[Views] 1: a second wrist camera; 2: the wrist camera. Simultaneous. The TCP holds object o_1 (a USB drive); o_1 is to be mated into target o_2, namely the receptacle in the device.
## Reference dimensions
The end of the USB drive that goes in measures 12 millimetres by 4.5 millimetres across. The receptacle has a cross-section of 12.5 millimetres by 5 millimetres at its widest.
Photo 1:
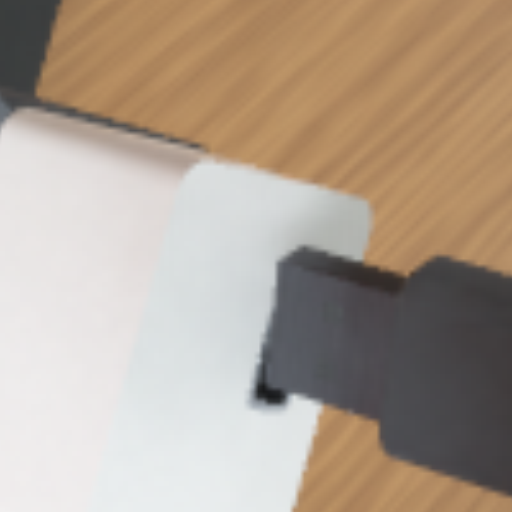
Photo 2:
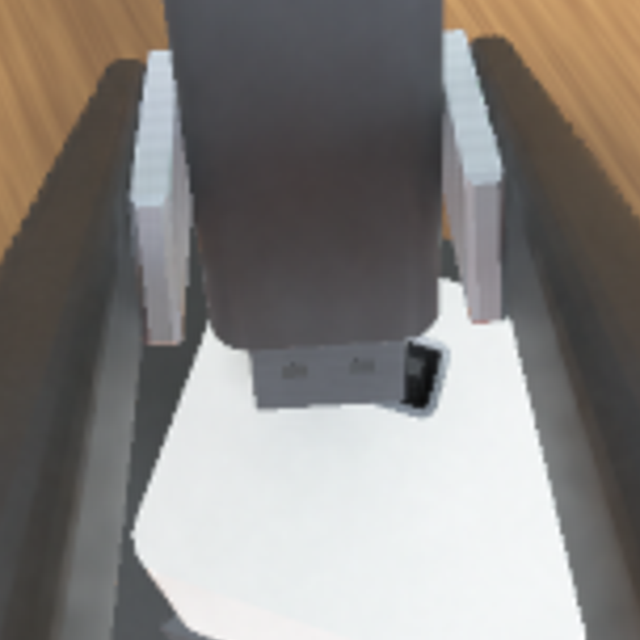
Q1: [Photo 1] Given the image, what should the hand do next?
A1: Tilt the USB drive's back end 11° toward the viewer, pivoting on its leading end. Twist it 22° clockwise, as seen from its back end. Shift the USB drive 1.5 mm toward the bottom of the picture and 2.9 mm away from the viewer. Then slide it straight in.
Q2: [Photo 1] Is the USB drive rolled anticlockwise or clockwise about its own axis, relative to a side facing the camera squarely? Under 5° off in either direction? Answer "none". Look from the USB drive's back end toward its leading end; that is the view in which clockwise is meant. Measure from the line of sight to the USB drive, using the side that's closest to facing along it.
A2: anticlockwise
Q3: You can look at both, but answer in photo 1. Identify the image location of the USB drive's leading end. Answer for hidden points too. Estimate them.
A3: (282, 314)
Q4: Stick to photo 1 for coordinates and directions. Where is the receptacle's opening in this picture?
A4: (287, 334)
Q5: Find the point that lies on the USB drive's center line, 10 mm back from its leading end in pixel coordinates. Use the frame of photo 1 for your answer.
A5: (386, 347)
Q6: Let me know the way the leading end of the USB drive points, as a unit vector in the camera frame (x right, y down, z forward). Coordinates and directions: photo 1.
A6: [-0.91, -0.25, 0.32]
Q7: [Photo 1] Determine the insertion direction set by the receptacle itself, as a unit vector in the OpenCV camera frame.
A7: [-0.84, -0.23, 0.50]
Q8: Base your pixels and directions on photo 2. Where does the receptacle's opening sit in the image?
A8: (361, 359)
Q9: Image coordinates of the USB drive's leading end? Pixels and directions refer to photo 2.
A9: (329, 381)
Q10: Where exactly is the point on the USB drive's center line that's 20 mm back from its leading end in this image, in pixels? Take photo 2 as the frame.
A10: (319, 235)
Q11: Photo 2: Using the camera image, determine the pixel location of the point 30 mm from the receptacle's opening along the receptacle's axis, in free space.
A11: (325, 199)
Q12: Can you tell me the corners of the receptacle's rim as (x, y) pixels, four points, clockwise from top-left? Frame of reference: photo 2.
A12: (298, 309), (443, 351), (426, 411), (279, 367)
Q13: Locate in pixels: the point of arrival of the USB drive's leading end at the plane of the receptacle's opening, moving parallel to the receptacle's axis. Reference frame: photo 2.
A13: (330, 385)
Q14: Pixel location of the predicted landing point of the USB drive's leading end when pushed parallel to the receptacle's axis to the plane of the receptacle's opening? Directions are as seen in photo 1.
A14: (274, 312)
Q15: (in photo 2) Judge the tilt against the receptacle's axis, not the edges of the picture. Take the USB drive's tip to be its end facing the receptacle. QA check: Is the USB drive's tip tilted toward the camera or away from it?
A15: The tip is tilted 10° toward the camera.
